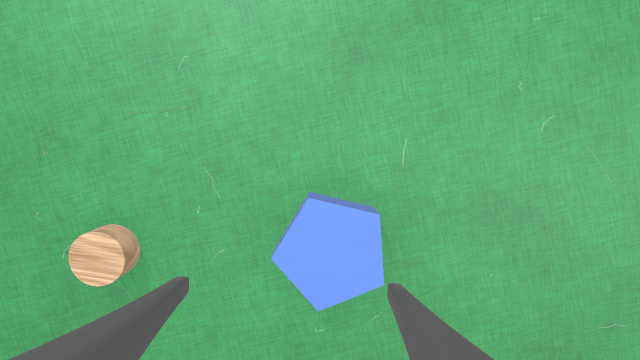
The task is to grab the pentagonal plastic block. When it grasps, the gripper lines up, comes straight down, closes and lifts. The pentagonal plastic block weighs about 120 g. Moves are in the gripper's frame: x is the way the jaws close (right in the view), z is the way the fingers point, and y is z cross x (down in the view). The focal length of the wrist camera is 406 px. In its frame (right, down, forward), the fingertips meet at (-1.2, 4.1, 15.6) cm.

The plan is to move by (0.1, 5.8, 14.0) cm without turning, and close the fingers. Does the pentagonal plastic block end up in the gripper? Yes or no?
No

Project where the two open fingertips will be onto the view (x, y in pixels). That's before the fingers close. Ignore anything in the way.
(251, 291) and (353, 294)

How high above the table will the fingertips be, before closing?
1.3 cm
